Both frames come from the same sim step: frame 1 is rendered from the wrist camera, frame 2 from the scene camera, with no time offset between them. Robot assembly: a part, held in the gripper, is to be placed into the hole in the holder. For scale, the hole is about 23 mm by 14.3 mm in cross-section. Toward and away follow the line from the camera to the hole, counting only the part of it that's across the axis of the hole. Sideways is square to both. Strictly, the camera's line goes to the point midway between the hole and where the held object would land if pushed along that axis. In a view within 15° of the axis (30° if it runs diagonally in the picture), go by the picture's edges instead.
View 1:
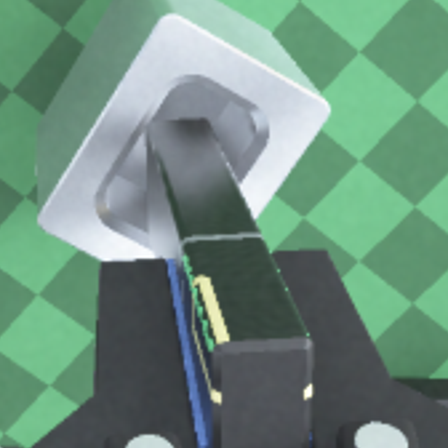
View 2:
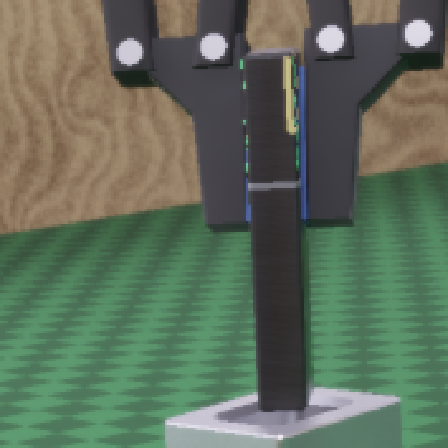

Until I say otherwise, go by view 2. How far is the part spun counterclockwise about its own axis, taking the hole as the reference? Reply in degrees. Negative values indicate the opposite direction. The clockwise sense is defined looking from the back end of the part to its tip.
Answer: 33

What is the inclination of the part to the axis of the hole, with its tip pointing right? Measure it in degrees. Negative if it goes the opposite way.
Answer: 0
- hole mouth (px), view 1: [180, 168]
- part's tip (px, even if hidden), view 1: [177, 176]
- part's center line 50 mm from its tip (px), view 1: [238, 356]
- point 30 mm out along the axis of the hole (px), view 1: [212, 258]
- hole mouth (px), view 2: [283, 409]
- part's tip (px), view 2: [286, 402]
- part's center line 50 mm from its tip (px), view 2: [274, 125]
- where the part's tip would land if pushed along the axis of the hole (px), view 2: [286, 407]
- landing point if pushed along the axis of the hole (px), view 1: [176, 174]
